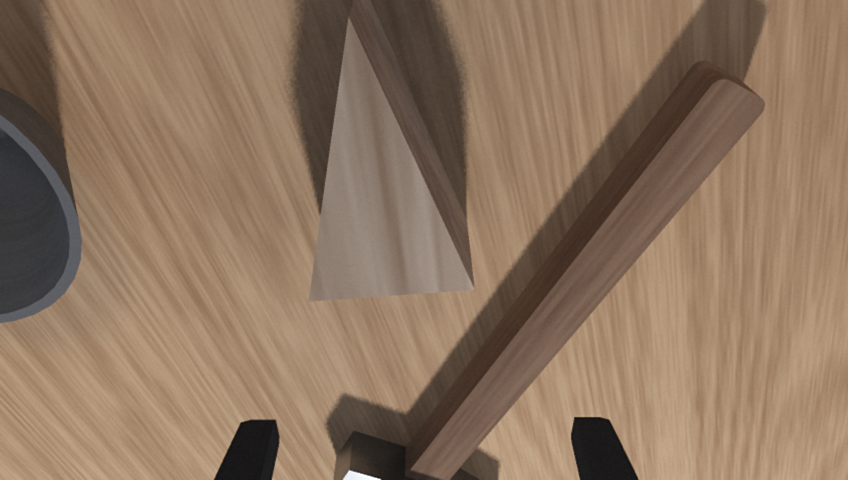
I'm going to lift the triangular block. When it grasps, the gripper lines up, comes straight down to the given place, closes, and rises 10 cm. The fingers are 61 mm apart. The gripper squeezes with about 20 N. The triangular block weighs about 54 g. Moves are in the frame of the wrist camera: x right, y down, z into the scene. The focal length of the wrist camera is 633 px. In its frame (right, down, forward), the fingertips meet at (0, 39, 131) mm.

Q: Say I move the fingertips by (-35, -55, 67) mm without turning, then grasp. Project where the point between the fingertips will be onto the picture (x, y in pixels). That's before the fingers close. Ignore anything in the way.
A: (314, 187)

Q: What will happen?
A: A finger hits the triangular block on the way in.
